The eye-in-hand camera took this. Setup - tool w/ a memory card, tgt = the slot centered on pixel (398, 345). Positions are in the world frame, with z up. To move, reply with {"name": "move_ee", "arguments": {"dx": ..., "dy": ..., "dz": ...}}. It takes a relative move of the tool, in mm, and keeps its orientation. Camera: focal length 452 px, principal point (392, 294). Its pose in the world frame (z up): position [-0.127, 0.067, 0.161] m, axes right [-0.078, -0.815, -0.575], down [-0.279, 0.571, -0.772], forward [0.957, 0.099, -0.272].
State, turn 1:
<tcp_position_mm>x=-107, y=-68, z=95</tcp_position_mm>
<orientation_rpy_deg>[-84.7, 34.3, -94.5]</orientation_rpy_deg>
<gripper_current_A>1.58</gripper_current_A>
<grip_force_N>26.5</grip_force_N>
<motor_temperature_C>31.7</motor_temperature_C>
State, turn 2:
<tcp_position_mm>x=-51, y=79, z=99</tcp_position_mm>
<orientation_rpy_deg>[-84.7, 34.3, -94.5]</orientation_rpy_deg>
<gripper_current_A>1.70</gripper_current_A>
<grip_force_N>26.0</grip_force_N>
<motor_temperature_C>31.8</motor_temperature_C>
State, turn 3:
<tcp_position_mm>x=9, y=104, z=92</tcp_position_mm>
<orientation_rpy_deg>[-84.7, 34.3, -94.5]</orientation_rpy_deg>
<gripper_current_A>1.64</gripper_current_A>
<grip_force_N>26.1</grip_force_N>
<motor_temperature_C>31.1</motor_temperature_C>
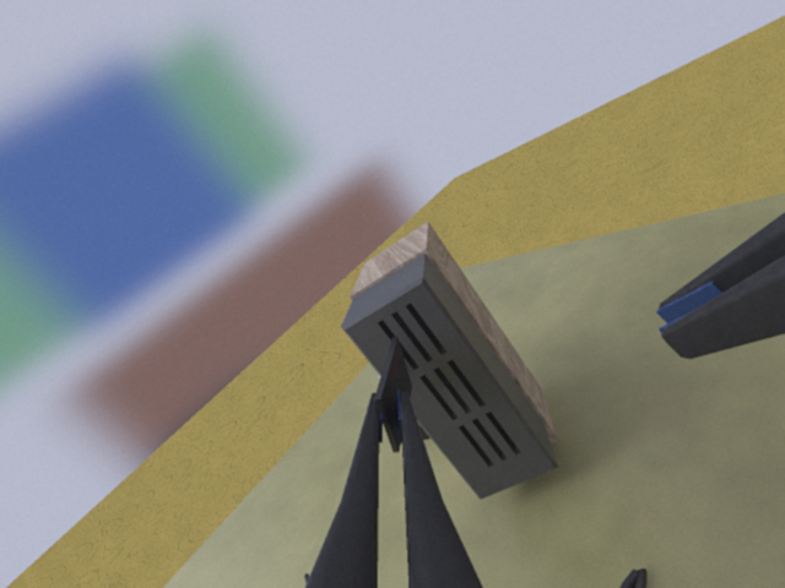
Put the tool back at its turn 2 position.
{"name": "move_ee", "arguments": {"dx": -60, "dy": -25, "dz": 7}}
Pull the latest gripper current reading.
1.64 A
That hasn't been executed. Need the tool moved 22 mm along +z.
{"name": "move_ee", "arguments": {"dx": 0, "dy": 0, "dz": 22}}
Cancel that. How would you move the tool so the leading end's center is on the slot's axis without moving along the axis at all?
{"name": "move_ee", "arguments": {"dx": 0, "dy": -1, "dz": 5}}
